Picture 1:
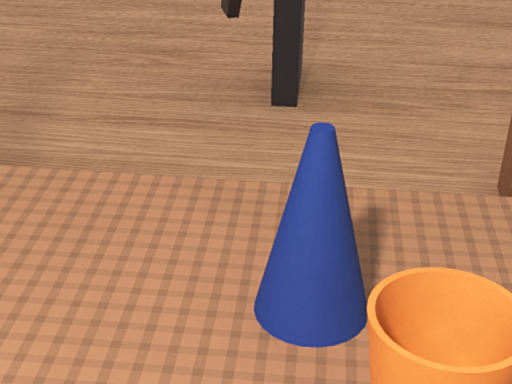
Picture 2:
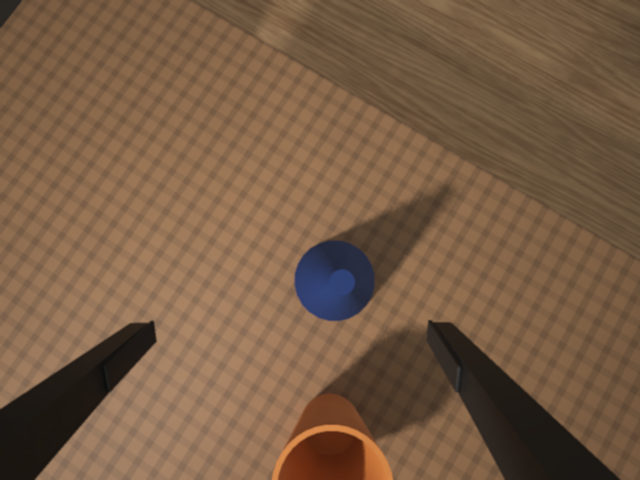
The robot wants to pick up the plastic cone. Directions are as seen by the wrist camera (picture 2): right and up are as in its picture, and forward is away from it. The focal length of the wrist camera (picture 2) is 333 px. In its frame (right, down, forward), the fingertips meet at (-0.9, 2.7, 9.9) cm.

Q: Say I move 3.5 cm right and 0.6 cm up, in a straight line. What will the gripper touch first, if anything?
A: Nothing

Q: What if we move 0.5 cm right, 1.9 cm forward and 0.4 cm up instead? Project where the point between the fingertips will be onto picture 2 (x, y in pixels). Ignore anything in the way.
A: (309, 306)

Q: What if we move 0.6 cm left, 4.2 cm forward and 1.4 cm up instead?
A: (285, 270)

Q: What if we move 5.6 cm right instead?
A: (478, 330)

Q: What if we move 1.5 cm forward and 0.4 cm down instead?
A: (294, 331)

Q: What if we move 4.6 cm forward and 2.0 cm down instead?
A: (300, 348)

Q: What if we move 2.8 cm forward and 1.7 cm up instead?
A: (297, 265)

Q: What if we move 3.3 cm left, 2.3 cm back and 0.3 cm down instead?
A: (137, 369)
